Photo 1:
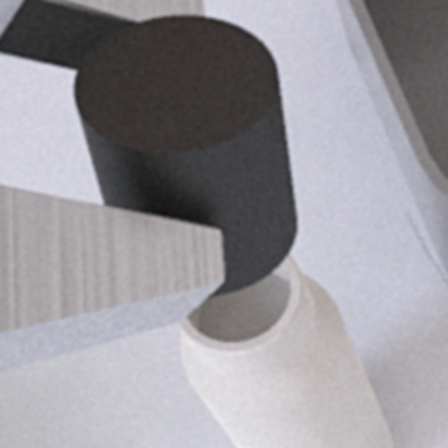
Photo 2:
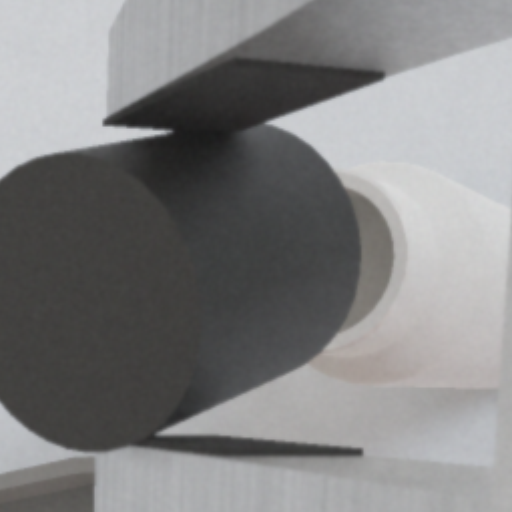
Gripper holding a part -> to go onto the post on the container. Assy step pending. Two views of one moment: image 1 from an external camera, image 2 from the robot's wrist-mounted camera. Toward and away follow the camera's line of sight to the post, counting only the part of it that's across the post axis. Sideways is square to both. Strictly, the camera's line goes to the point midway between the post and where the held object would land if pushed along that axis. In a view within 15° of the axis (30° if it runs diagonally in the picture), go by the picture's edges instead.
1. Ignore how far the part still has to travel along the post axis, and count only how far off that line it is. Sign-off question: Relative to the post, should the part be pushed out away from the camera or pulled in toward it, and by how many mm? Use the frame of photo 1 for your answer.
In toward the camera, 0.6 mm
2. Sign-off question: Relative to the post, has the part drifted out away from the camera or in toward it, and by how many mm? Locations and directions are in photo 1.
Out away from the camera, 0.6 mm
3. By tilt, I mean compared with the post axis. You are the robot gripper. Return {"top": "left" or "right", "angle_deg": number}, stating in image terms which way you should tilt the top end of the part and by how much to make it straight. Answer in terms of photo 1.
{"top": "left", "angle_deg": 11.2}
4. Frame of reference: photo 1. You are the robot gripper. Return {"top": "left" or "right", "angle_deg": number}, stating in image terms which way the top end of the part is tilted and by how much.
{"top": "right", "angle_deg": 11.2}
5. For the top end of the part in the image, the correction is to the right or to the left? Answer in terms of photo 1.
left
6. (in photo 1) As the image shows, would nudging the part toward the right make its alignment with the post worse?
Yes
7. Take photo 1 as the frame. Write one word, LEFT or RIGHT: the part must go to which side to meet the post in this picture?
LEFT
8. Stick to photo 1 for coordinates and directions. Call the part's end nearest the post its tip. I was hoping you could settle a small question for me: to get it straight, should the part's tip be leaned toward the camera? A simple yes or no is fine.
No
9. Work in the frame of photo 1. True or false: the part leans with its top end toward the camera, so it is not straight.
False
